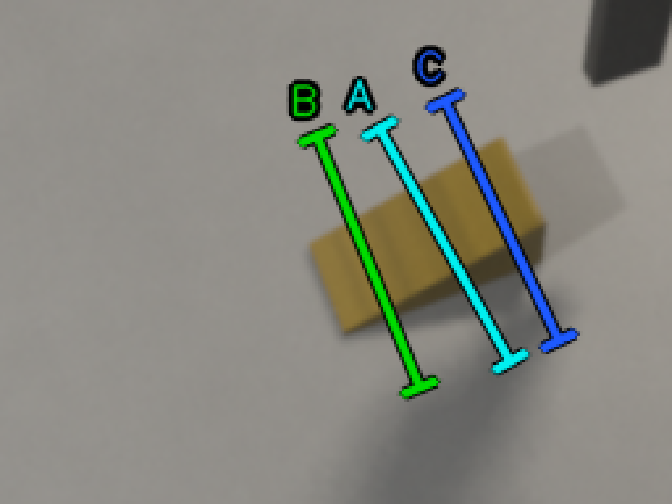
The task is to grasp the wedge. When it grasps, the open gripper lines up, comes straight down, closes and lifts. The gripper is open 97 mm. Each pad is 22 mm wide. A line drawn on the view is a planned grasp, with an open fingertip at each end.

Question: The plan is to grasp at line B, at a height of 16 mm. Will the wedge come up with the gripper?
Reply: No
